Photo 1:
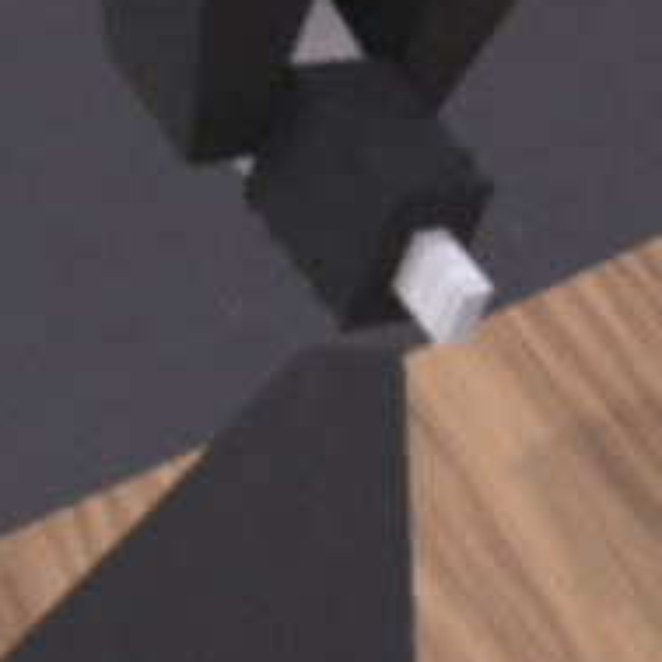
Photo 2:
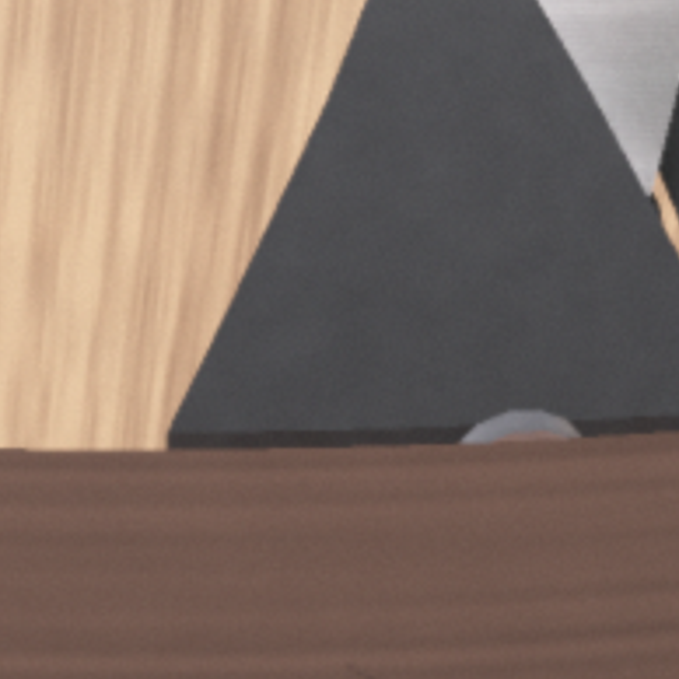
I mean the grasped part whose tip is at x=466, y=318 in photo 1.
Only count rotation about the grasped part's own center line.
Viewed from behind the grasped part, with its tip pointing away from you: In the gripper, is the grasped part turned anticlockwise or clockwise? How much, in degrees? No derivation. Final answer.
anticlockwise, 2 degrees
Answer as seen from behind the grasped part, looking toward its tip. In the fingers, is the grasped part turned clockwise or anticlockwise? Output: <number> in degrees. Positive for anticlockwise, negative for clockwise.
+2
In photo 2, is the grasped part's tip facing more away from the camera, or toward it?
away
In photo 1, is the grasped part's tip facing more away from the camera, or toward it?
toward
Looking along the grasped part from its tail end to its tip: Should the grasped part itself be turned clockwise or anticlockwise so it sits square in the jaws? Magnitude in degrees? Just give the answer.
clockwise, 2 degrees
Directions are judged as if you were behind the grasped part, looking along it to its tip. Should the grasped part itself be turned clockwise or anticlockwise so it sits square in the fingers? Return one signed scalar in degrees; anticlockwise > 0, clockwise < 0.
-2
